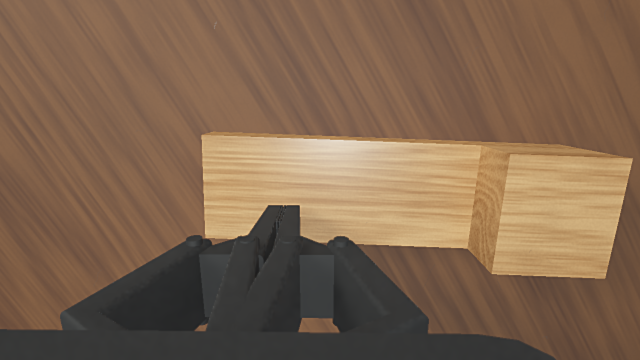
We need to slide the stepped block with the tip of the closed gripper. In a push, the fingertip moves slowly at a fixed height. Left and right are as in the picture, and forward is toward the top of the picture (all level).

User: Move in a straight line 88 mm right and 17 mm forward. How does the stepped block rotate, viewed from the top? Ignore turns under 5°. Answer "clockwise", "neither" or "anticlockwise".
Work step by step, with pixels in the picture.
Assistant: The push goes from (284, 228) to (511, 187).
In the picture, it goes mostly right.
The center of mass is at (425, 195). Projected to the push's height, it's at (431, 200).
The push's line passes through the center of mass.
Pushing right, through the center of mass, slides it with almost no turn.
Answer: neither

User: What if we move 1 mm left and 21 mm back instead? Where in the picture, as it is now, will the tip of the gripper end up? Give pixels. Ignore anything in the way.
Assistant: (283, 276)

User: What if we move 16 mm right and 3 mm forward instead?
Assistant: (325, 221)
